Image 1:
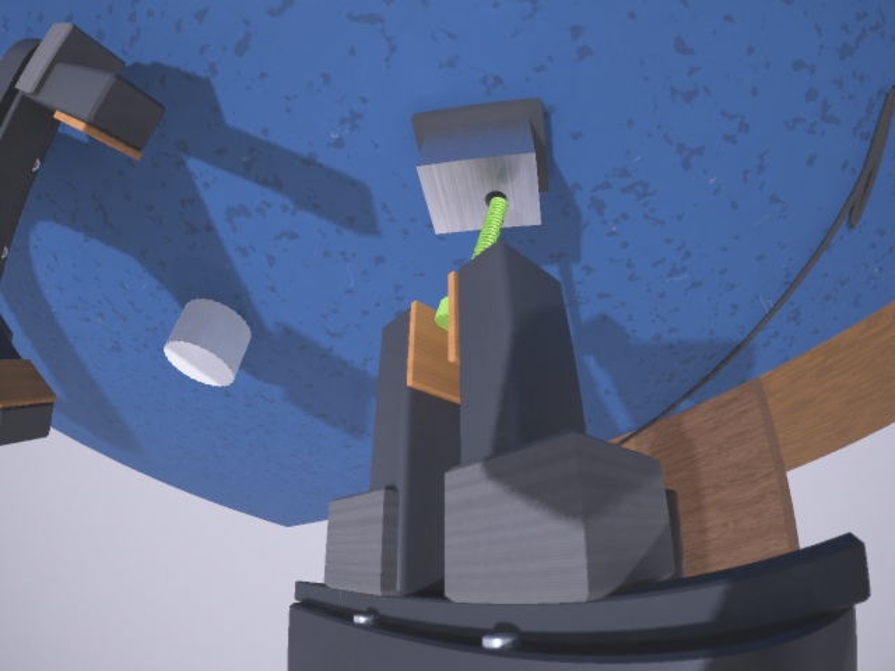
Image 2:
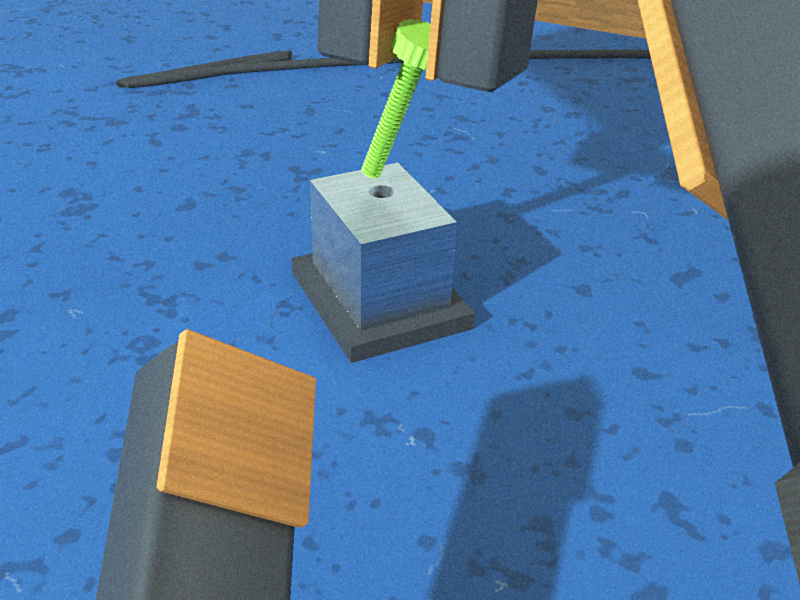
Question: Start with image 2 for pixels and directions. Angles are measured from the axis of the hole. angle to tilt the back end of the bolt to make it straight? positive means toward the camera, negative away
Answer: -9.2°

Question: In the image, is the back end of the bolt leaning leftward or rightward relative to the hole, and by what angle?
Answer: Rightward, 17.2°

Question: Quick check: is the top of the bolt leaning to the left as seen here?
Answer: No.

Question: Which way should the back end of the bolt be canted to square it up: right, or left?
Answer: It should be canted left.

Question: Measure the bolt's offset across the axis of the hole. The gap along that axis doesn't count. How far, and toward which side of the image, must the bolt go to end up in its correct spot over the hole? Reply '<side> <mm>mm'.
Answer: right 3mm
